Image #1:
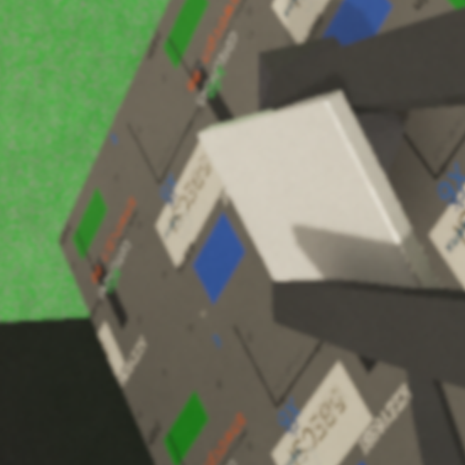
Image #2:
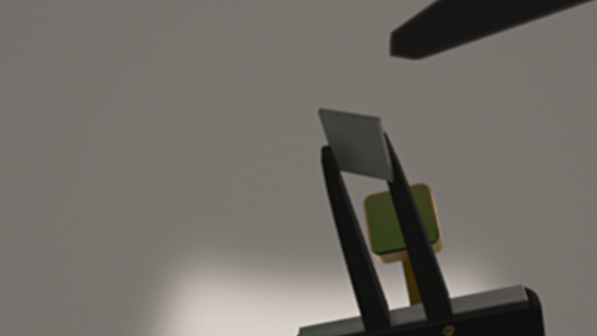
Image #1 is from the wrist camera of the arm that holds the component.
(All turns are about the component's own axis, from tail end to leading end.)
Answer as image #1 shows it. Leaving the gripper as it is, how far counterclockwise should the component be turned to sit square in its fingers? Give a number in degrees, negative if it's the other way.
-29
